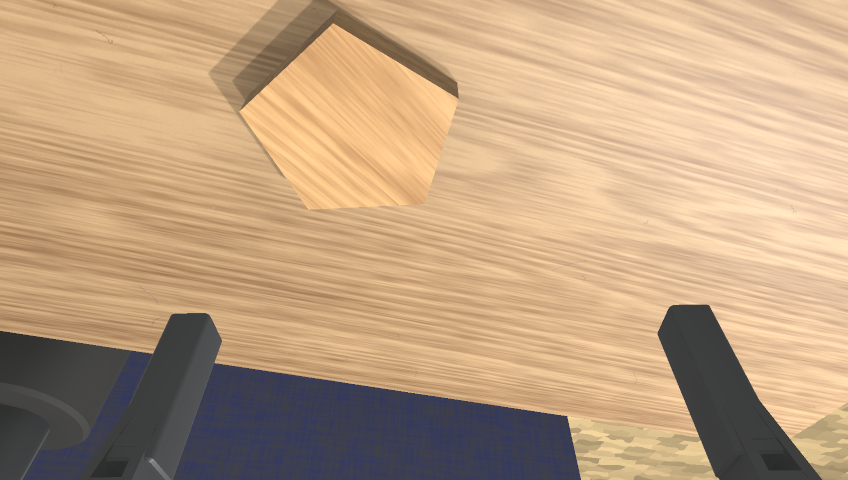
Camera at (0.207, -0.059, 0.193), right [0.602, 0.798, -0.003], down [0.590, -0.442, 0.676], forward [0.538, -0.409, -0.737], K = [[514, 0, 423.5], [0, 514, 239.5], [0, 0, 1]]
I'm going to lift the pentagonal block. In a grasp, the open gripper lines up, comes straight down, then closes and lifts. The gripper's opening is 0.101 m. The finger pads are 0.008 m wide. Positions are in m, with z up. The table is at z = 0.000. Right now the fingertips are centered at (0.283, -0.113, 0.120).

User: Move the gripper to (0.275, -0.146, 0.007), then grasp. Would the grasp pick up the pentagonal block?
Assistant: Yes
